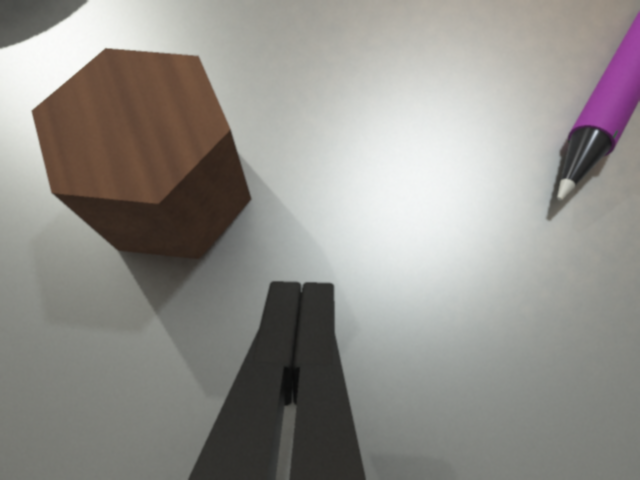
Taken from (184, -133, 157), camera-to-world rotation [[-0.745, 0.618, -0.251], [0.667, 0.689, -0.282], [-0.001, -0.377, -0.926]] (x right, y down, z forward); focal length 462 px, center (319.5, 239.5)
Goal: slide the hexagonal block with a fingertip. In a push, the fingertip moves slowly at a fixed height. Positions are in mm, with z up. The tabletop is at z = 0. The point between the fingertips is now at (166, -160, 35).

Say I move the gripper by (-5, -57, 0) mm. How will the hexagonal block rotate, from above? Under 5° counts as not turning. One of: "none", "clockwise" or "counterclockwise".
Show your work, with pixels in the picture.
The push goes from (302, 299) to (194, 155).
In the picture, it goes mostly up.
The center of mass is at (155, 160). Projected to the push's height, it's at (141, 137).
The push's line passes right of the center of mass.
Pushing up, right of the center of mass, turns it counterclockwise.
Answer: counterclockwise
